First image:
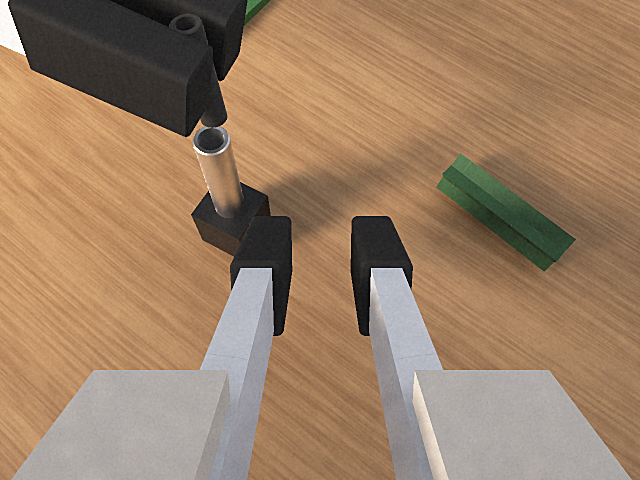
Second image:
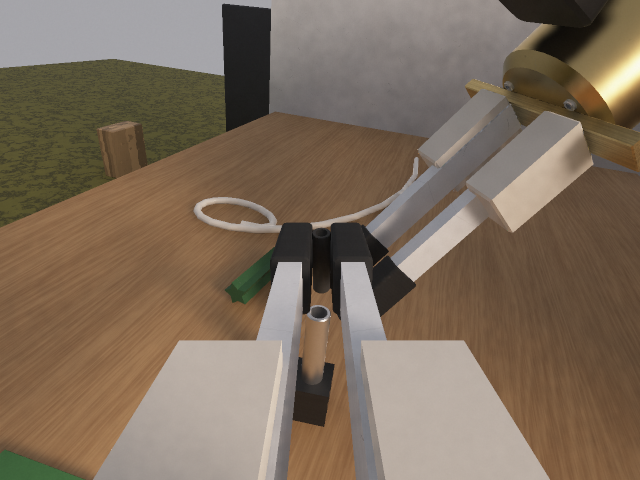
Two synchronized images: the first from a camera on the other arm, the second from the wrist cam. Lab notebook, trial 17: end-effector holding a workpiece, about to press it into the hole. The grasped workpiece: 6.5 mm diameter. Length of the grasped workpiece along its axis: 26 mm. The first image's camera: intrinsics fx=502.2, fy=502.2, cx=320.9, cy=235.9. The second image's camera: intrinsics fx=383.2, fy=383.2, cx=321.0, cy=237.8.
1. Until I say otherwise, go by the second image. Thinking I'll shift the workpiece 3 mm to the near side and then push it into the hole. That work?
Not yet. Tilt the workpiece's top 4.7° right and 6.0° to the far side, pivoting on its bottom. Then make that move, and guide it straight in.
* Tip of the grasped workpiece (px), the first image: [214, 117]
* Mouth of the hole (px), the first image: [210, 139]
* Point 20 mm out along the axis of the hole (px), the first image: [195, 86]
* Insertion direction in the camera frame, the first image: [-0.03, 0.41, 0.91]
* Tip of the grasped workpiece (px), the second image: [321, 287]
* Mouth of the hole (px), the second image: [318, 312]
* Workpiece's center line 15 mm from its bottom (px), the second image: [321, 256]
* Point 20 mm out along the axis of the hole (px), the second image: [323, 270]
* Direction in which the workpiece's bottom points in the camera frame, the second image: [0.00, 0.81, 0.59]
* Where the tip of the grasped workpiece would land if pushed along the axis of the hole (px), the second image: [319, 307]
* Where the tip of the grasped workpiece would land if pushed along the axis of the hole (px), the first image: [220, 142]
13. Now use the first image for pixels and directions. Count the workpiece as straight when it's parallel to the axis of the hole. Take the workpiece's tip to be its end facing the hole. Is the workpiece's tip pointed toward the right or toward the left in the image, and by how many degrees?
Toward the right, 1.6°
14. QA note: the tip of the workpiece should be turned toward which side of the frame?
Left
